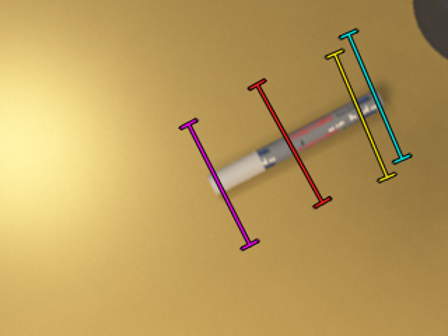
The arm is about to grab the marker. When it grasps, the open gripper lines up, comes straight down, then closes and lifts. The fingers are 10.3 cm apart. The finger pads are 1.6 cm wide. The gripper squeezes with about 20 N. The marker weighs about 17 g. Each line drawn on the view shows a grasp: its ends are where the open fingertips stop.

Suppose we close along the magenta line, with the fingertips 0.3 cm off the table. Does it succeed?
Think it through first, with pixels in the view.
Open fingertips: (188, 124) and (249, 244)
Way in: clear.
The fingers overlap it by 1.3 cm from their tips.
Width at the pads: 1.5 cm
Once gripped, the pads press on it head-on.
Weight: about 17 g
Center of mass: (296, 142), 6.5 cm horizontally from the middle of where it's gripped
The pads can hold that.
Answer: Yes.
